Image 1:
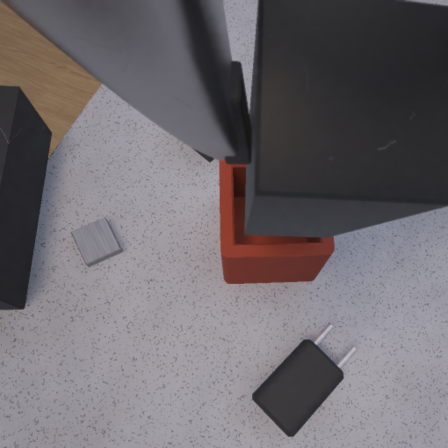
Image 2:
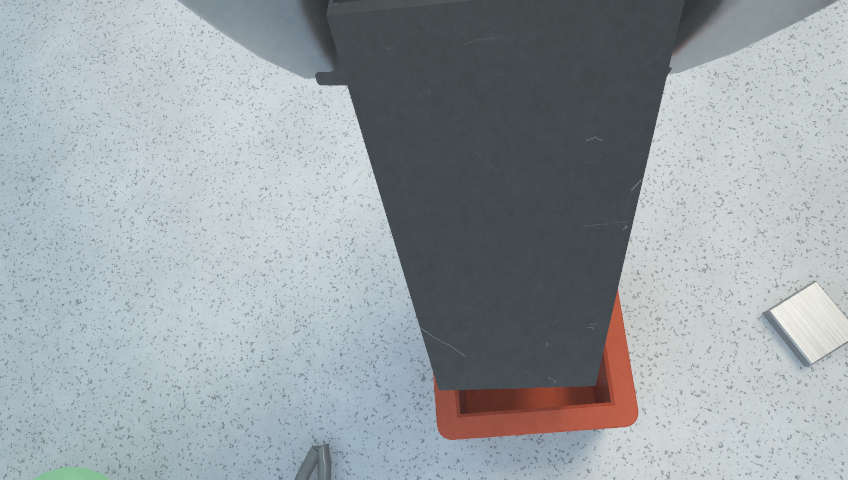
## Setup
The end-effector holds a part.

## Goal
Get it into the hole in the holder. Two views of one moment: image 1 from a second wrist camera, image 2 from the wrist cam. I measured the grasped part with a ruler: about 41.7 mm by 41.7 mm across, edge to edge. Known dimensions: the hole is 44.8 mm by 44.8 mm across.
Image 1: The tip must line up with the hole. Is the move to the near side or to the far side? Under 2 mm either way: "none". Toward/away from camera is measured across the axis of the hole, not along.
none
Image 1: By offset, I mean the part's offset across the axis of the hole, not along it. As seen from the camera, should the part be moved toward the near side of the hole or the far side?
far
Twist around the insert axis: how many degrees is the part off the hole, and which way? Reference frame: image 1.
3°, clockwise
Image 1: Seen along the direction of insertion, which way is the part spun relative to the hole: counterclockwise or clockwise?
It's spun clockwise.
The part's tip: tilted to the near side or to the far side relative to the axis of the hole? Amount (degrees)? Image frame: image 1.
18° to the far side
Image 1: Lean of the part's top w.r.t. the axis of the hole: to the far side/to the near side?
near side
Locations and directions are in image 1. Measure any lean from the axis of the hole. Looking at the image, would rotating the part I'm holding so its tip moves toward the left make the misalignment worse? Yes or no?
Yes
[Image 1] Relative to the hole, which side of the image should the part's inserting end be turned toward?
Right
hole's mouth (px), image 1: [276, 203]
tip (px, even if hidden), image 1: [287, 194]
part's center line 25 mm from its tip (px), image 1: [294, 185]
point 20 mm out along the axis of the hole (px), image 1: [280, 184]
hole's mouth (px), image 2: [525, 333]
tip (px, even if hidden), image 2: [511, 320]
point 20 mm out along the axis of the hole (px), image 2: [527, 322]
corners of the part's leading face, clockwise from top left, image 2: [443, 266], [573, 259], [591, 384], [442, 388]
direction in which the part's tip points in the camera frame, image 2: [0.13, 0.57, 0.81]
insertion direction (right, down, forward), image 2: [0.13, 0.29, 0.95]
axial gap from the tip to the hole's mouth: 0.014 m
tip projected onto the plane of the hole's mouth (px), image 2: [511, 328]
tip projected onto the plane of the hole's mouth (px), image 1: [284, 206]
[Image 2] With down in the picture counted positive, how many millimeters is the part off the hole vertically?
-2 mm
